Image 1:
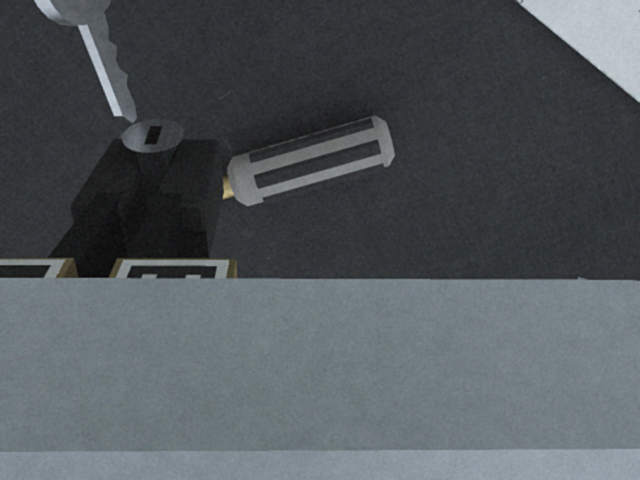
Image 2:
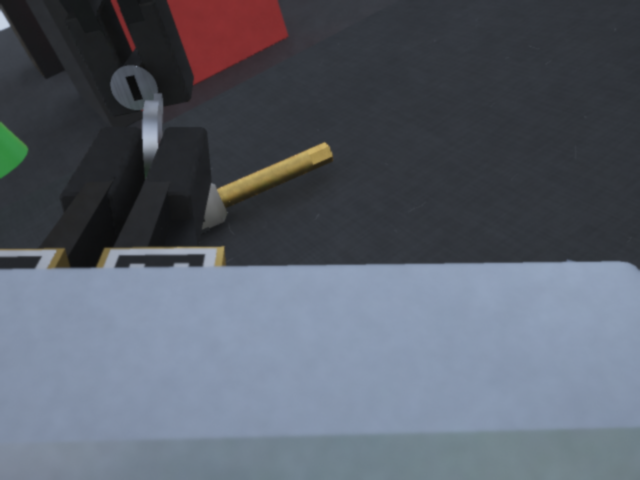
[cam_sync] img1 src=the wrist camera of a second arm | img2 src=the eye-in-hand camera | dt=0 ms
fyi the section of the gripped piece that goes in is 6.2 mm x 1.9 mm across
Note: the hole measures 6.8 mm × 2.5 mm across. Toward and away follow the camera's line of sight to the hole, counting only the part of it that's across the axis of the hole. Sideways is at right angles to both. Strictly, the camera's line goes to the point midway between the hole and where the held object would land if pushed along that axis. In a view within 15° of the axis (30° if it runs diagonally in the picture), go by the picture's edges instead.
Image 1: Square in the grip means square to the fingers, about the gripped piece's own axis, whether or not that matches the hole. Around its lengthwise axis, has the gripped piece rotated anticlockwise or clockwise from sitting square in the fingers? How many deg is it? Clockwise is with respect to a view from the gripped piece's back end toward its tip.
Clockwise, 4°
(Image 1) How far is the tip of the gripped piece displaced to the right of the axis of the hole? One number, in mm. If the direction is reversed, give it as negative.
-3.8
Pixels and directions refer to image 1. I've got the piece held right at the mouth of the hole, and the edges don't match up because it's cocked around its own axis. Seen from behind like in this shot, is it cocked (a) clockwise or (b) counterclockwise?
a
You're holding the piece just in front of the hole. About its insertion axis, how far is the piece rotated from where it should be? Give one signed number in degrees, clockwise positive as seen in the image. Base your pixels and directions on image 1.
+16°
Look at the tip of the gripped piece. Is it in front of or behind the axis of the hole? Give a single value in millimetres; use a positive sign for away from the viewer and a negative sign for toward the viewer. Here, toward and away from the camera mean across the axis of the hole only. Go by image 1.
6.0
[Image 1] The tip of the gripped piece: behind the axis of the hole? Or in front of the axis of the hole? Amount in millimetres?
Behind, 6.0 mm
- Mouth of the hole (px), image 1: (153, 135)
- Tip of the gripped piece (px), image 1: (130, 120)
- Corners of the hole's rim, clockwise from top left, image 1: (150, 126), (162, 126), (156, 144), (143, 144)
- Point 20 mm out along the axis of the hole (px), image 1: (135, 39)
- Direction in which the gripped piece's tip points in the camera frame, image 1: [0.12, 0.73, 0.68]
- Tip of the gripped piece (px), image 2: (159, 101)
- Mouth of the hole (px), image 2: (134, 88)
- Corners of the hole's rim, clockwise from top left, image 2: (125, 76), (134, 74), (143, 99), (134, 101)
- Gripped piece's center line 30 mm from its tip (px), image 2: (154, 147)
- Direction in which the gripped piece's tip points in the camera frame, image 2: [-0.18, -0.54, 0.82]
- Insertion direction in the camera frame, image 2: [-0.04, -0.57, 0.82]
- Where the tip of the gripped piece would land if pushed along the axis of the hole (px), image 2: (159, 100)
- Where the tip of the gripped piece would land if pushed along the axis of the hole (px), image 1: (131, 122)
